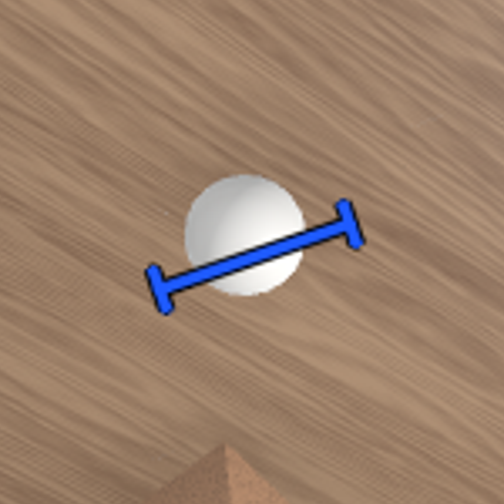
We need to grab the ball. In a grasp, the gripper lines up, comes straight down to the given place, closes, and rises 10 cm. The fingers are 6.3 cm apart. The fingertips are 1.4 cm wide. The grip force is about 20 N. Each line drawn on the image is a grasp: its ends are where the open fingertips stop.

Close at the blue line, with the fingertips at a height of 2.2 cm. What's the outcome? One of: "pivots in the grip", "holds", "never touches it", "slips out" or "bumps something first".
holds
